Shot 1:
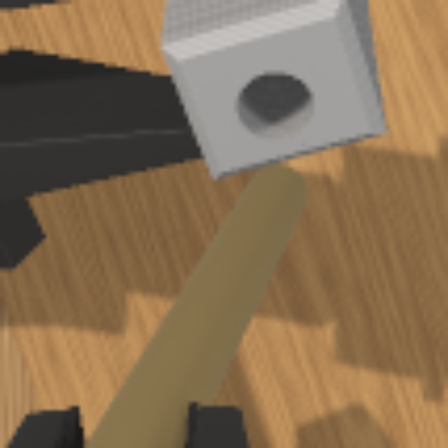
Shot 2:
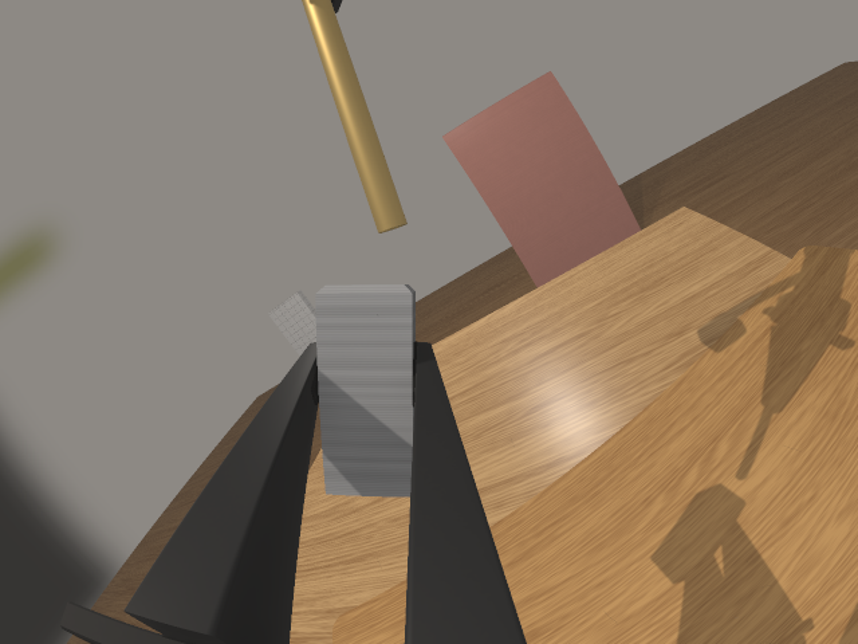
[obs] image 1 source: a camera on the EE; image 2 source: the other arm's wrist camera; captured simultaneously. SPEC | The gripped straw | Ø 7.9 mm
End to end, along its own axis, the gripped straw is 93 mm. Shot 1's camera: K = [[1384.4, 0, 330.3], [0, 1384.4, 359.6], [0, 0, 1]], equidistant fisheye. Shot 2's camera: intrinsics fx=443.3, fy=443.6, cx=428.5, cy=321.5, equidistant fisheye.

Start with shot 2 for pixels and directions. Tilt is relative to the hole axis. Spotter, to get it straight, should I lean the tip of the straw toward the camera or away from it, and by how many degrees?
Toward the camera, 2.6°

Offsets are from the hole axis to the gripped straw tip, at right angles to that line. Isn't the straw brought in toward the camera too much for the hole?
Yes

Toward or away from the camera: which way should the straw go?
Away from the camera

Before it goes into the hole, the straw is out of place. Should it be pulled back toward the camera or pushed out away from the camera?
Pushed out

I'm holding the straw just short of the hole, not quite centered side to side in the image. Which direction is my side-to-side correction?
Leftward.

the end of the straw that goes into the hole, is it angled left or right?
right

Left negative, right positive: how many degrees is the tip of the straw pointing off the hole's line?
18.7°
